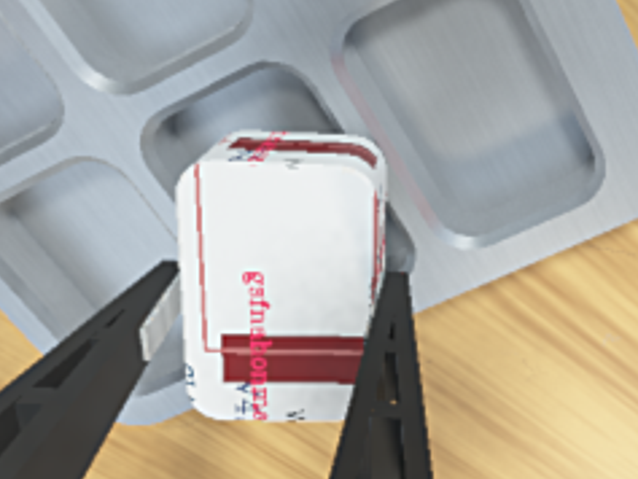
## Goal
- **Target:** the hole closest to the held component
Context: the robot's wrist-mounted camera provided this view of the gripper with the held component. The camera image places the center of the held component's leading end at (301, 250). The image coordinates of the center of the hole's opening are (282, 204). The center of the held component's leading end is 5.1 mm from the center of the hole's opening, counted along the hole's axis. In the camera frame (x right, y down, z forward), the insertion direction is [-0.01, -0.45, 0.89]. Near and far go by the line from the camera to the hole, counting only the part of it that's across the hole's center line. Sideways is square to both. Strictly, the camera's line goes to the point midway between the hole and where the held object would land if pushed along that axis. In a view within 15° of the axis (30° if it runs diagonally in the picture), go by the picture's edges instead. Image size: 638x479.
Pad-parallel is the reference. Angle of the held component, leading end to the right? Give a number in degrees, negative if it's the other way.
-3

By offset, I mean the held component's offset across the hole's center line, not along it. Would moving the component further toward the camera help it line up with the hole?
Yes

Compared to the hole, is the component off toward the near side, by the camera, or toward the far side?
Toward the far side, 4.7 mm.

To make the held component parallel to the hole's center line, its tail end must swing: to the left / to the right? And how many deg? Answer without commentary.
0°

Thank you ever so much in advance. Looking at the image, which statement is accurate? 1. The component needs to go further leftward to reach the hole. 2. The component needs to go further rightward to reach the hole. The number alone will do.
1

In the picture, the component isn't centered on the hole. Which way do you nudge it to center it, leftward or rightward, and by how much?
Leftward, 7.6 mm

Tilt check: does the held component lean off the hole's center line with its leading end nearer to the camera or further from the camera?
further

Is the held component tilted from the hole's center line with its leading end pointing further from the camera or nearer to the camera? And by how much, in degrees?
further, 11°

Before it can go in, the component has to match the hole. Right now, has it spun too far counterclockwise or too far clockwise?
clockwise

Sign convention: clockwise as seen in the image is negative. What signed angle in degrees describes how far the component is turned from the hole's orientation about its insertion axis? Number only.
-31

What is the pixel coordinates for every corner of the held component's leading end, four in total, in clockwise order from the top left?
(215, 131), (383, 139), (379, 356), (224, 354)

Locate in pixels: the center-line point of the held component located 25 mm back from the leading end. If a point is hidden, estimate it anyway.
(279, 299)

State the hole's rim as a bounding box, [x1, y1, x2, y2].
[133, 57, 419, 328]

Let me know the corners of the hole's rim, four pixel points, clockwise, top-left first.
(133, 135), (285, 57), (419, 267), (280, 328)

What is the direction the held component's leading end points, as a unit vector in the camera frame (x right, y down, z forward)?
[-0.11, -0.30, 0.95]

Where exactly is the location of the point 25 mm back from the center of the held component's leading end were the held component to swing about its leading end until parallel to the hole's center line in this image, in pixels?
(268, 319)

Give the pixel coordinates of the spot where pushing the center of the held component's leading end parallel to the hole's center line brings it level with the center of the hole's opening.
(307, 238)

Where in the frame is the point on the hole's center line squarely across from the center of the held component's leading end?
(276, 215)
